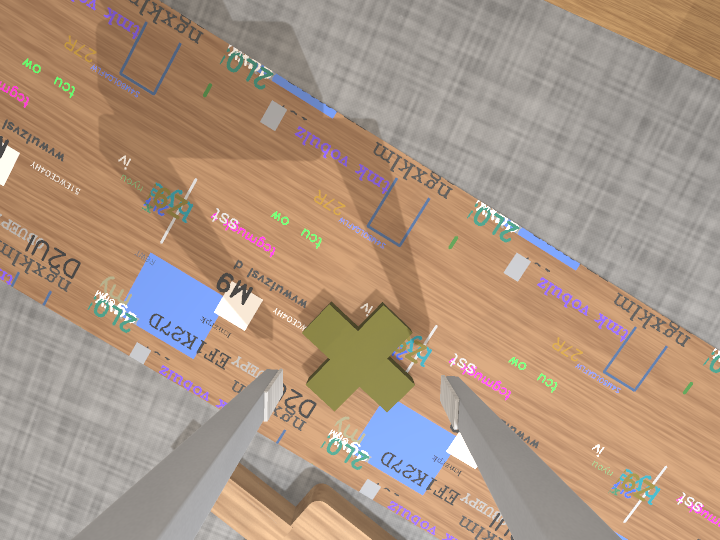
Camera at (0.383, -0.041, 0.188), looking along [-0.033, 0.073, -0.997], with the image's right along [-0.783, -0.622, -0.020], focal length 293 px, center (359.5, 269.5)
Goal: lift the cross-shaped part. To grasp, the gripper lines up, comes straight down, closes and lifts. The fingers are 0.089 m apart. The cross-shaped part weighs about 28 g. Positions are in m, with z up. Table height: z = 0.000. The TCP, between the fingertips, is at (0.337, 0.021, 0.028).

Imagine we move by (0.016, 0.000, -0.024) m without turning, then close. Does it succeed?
Yes.

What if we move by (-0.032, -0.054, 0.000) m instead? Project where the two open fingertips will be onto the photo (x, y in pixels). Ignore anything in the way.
(387, 343) and (547, 349)
